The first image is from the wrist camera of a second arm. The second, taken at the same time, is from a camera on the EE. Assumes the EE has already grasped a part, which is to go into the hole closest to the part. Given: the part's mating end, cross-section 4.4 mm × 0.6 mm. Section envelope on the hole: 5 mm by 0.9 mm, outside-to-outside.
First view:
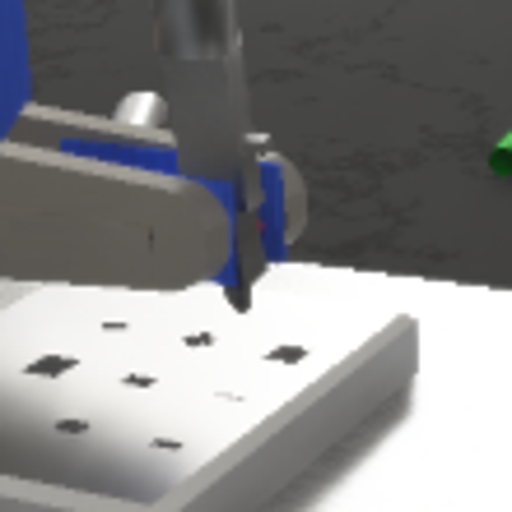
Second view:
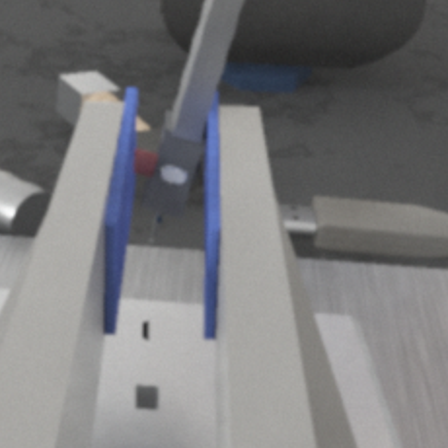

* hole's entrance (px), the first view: (230, 396)
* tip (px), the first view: (242, 312)
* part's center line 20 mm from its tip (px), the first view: (220, 174)
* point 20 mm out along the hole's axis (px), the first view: (219, 250)
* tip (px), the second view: (151, 240)
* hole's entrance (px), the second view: (145, 330)
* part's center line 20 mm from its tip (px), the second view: (194, 98)
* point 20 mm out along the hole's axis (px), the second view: (160, 191)
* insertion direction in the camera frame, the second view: [-0.08, 0.94, 0.34]
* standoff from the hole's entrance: 12 mm
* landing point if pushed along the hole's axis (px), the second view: (143, 319)
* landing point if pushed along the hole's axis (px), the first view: (248, 398)

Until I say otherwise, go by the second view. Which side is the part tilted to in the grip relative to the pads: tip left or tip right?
left

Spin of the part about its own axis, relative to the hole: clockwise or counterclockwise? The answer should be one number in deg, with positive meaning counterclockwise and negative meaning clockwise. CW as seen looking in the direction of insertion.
-4

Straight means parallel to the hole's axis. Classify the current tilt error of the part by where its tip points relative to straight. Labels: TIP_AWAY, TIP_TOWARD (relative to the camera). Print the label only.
TIP_TOWARD

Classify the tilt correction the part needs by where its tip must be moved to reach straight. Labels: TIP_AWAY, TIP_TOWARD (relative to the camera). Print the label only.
TIP_AWAY

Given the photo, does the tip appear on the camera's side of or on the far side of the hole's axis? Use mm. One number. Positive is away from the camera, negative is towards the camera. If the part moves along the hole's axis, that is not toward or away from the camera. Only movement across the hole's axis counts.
2

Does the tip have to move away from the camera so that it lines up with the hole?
no

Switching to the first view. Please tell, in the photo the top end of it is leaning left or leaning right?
left
